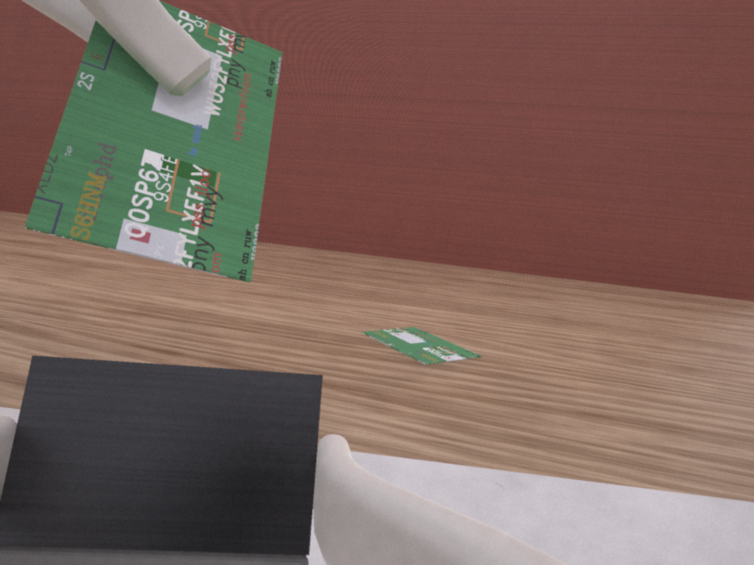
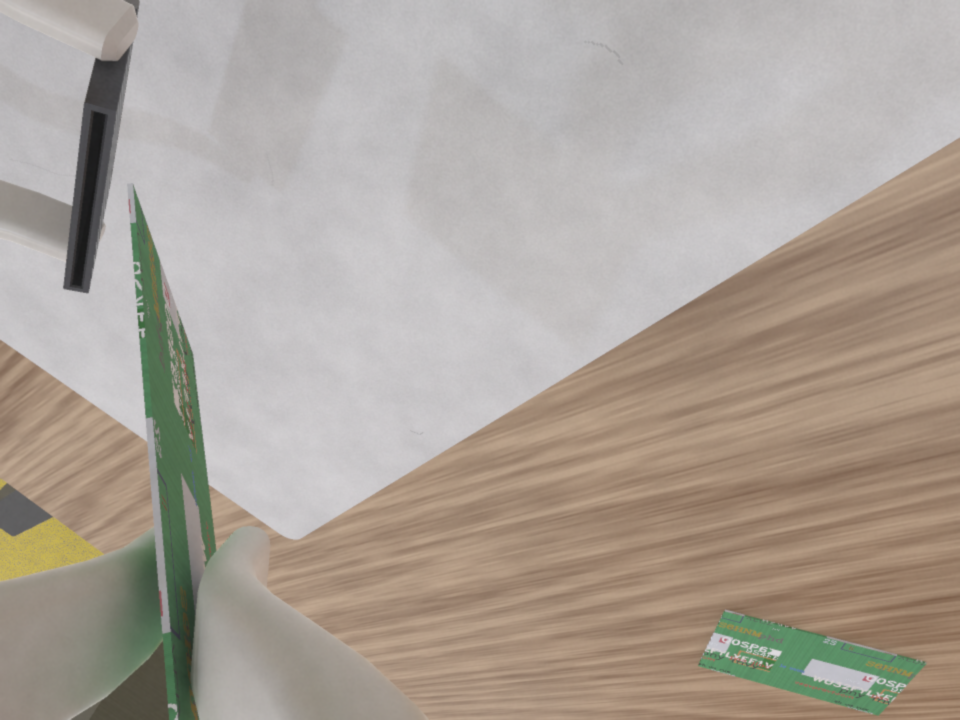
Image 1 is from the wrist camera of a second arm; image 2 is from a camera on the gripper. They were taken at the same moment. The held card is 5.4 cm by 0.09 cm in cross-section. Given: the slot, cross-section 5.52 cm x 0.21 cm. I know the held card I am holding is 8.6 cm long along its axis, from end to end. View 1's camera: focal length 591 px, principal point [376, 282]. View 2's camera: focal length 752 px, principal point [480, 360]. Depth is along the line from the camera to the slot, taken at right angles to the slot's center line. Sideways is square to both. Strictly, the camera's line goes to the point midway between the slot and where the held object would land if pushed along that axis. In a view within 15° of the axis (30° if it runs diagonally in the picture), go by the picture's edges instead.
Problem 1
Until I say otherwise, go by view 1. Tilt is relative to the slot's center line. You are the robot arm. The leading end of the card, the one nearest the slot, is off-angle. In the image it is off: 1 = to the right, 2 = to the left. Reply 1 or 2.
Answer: 2
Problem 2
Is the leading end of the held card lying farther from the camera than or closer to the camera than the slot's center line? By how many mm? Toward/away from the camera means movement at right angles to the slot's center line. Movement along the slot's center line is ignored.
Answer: Farther, 19.7 mm
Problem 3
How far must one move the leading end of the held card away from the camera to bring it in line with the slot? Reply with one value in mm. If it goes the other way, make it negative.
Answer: -19.7
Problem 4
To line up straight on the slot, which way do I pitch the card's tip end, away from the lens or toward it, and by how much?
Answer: Away from the lens, 9°
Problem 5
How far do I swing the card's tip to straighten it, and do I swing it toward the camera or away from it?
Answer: 9°, away from the camera
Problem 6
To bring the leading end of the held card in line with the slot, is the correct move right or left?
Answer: Right
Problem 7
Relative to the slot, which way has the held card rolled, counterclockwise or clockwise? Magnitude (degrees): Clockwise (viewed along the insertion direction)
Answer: Counterclockwise, 20 deg
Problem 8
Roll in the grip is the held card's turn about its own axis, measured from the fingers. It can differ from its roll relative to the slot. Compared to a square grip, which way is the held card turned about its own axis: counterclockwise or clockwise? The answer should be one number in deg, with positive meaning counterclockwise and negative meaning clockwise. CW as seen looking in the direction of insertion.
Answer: 1
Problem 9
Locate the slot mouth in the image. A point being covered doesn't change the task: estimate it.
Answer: [183, 367]
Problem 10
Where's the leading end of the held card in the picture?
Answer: [146, 257]
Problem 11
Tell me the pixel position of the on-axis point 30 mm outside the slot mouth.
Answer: [202, 235]
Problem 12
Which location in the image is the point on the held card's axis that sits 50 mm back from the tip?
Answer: [181, 105]
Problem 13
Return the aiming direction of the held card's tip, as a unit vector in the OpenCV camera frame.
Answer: [-0.03, 0.89, -0.45]
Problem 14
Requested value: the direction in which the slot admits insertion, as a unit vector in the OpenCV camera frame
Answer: [-0.05, 0.96, -0.29]
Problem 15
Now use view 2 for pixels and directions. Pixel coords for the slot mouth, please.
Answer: [86, 210]
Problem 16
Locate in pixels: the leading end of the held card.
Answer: [165, 281]
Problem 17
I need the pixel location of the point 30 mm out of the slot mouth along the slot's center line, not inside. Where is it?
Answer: [63, 317]
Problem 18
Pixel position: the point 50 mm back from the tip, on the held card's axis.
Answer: [189, 521]
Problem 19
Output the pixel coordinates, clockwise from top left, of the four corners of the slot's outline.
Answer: [93, 113], [105, 116], [81, 287], [71, 285]
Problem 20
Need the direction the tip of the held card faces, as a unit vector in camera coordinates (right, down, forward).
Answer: [-0.28, -0.84, 0.47]
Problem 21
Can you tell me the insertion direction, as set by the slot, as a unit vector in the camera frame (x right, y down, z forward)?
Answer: [-0.13, -0.82, 0.55]
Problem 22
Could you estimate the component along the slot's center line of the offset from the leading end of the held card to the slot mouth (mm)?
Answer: 28.9 mm
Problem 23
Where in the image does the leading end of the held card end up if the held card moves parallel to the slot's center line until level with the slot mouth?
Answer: [178, 179]
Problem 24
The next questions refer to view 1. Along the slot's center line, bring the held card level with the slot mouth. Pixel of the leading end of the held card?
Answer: [126, 372]
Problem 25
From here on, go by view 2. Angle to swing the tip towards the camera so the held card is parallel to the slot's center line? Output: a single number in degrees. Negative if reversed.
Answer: 0
